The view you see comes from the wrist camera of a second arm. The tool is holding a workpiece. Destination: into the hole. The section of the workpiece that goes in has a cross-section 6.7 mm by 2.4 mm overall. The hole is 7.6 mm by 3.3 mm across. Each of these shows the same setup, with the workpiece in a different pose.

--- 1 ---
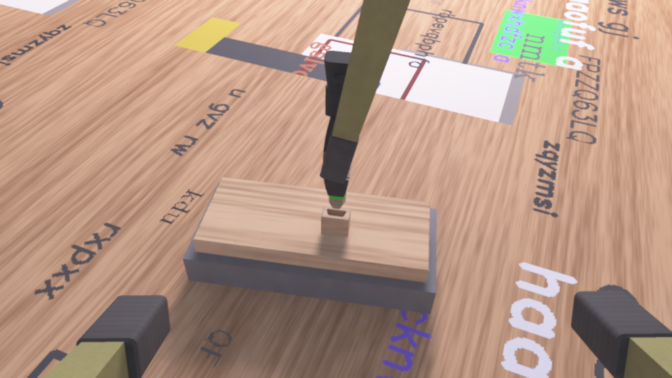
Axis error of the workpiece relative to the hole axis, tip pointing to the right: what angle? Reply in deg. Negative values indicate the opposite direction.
0
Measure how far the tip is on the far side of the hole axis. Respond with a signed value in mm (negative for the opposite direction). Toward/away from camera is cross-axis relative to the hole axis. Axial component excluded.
0.0
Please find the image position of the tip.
[336, 207]
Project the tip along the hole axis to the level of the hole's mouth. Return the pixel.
[336, 212]

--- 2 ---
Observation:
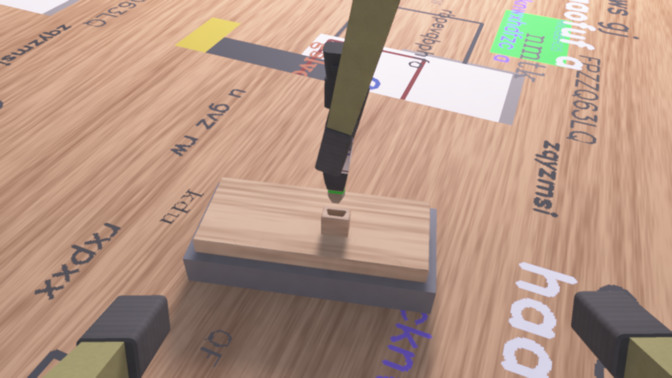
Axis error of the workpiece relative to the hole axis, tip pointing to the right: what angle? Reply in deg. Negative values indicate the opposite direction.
0
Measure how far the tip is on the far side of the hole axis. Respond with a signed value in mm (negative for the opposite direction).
0.0
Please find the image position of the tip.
[335, 202]
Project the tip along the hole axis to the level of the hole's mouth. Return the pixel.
[335, 212]

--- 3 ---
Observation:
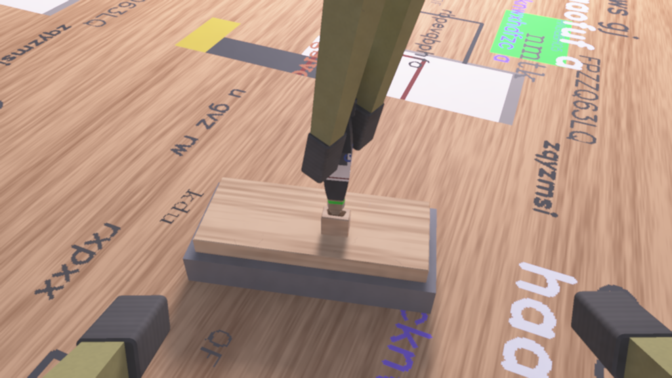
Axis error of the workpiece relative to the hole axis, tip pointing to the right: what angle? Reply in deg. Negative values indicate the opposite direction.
0
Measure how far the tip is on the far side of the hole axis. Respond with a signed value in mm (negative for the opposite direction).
-2.3
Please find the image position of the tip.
[335, 213]
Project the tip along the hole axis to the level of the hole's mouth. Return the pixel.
[335, 217]
